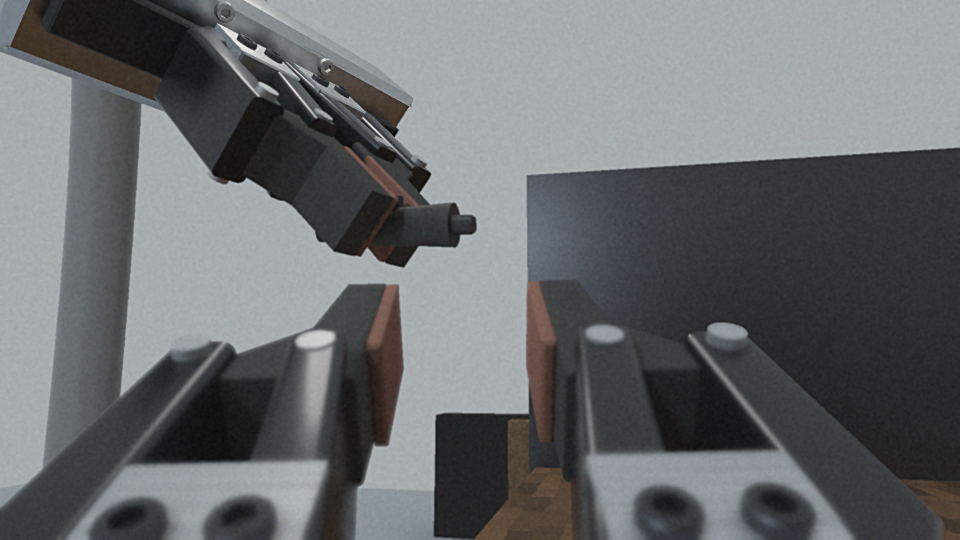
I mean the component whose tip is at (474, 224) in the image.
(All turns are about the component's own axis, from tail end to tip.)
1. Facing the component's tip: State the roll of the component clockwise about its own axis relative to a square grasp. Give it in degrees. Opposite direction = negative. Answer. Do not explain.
-13
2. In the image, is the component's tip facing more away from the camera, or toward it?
toward
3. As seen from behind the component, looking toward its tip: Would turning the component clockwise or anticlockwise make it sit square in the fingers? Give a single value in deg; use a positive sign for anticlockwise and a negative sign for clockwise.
13
